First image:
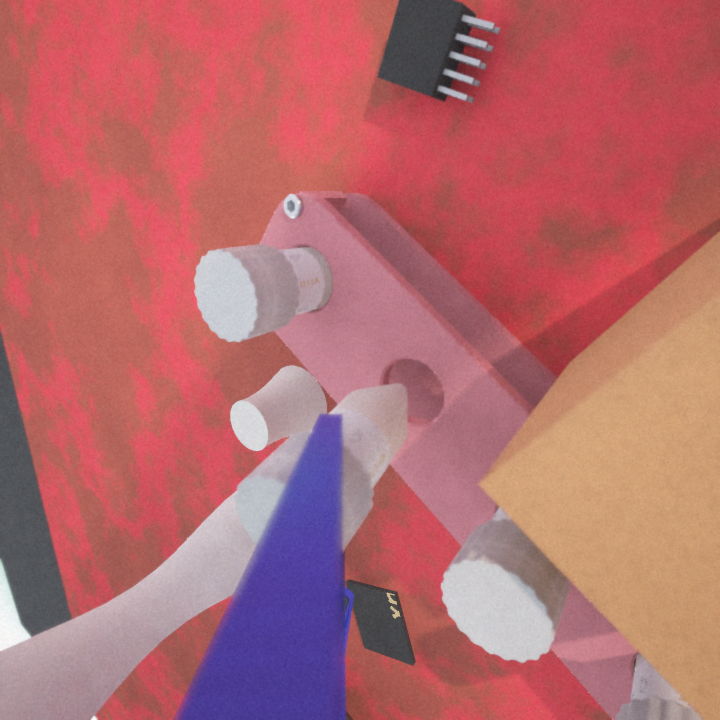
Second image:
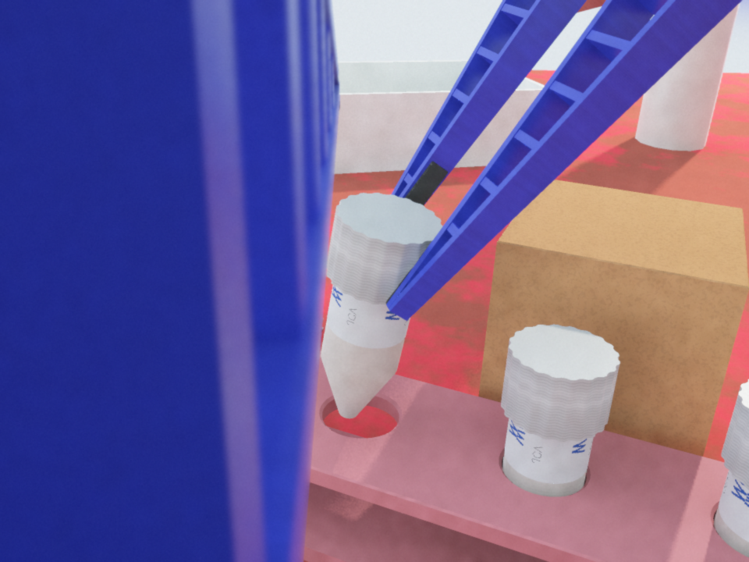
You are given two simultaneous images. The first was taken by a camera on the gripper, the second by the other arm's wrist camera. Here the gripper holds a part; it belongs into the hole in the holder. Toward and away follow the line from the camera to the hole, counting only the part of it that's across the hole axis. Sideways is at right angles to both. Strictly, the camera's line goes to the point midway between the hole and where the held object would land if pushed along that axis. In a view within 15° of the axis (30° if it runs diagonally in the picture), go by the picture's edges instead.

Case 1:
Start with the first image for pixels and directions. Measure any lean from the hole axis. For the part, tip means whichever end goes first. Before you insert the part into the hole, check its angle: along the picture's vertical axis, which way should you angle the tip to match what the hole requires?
Down
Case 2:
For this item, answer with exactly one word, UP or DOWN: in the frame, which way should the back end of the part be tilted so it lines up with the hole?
UP
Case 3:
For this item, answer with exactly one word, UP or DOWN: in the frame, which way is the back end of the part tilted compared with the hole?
DOWN
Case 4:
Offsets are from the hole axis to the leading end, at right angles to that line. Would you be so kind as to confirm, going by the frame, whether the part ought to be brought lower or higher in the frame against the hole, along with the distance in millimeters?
Lower, 2 mm
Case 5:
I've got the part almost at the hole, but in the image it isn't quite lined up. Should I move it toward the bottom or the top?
bottom
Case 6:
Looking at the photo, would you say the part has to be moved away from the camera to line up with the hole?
No
